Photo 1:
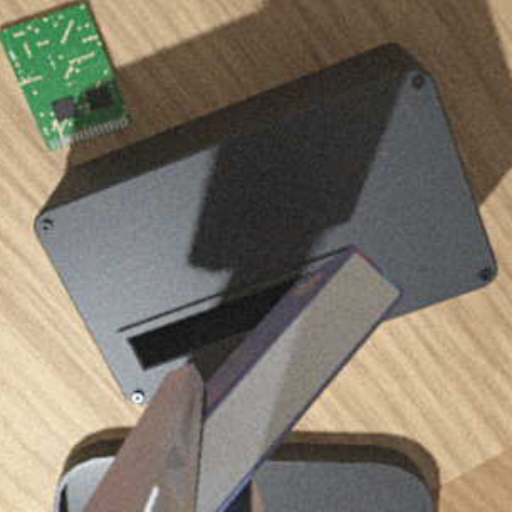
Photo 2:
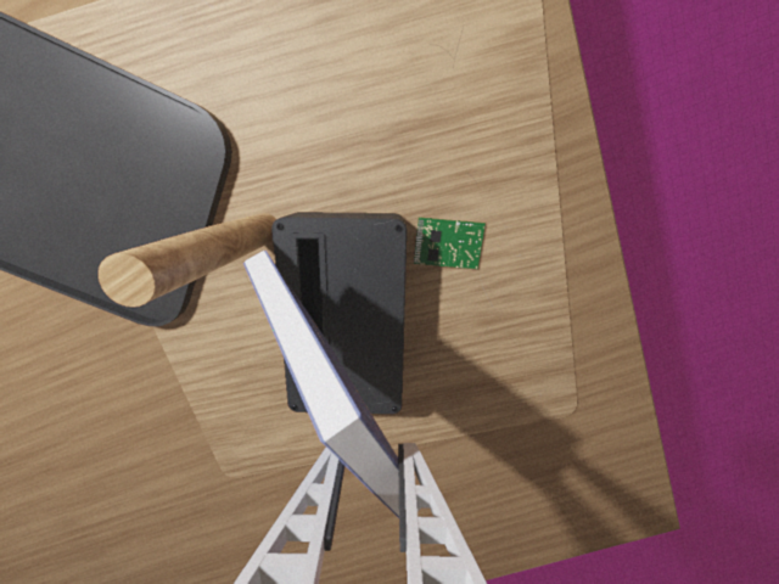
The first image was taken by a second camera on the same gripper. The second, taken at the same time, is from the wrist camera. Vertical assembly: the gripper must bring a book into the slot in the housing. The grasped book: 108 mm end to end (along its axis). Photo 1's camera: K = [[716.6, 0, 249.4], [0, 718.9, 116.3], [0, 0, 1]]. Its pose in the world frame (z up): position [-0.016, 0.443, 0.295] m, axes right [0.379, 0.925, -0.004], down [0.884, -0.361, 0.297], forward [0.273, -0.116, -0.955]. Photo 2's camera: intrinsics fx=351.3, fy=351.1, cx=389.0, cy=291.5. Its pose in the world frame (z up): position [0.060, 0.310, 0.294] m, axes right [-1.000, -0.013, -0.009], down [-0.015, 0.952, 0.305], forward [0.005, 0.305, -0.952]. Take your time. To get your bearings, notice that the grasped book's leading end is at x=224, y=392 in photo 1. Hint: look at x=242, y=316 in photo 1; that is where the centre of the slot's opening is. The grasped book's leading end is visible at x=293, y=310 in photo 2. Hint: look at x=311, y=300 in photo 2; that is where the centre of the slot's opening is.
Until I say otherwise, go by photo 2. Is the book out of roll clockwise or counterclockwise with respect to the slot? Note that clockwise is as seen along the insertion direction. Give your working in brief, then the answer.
Across its leading end, its midline runs from x=284, y=316 to x=301, y=305
Matched to the slot, that would run from x=283, y=313 to x=302, y=308
So it's rolled about 24° counterclockwise
Final answer: counterclockwise
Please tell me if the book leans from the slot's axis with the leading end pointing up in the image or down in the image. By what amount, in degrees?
14° up
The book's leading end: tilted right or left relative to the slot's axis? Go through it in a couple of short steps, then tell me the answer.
Leading end at x=293, y=310
50 mm back along its center line: x=324, y=368
If it were straight, that would be at x=261, y=352
The difference has a component of 56.2 px right
At about 2.27 px/mm, that's 56.2 / 2.27 = 24.8 mm
Its rear end leans asin(24.8 / 50) = 30° that way, so its leading end points left
Final answer: left
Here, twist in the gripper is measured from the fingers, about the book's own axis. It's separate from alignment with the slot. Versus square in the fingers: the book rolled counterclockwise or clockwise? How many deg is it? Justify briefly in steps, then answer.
Across its leading end, its midline runs from x=284, y=316 to x=301, y=305
Square in the fingers, that would run from x=283, y=313 to x=302, y=308
So it's rolled about 20° counterclockwise
Final answer: 20° counterclockwise
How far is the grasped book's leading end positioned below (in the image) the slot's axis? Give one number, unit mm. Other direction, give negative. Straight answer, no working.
-6.1
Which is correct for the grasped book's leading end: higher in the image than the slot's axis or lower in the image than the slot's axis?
higher
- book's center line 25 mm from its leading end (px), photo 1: x=224, y=401
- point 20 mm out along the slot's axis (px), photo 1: x=241, y=351
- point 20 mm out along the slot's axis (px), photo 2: x=303, y=311
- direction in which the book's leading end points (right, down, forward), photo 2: [-0.49, -0.49, 0.72]
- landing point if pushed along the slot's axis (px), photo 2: x=307, y=291
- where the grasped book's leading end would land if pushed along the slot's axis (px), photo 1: x=228, y=327
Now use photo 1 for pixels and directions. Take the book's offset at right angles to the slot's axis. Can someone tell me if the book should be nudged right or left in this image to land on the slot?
It should be nudged right.
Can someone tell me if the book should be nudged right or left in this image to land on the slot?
It should be nudged right.
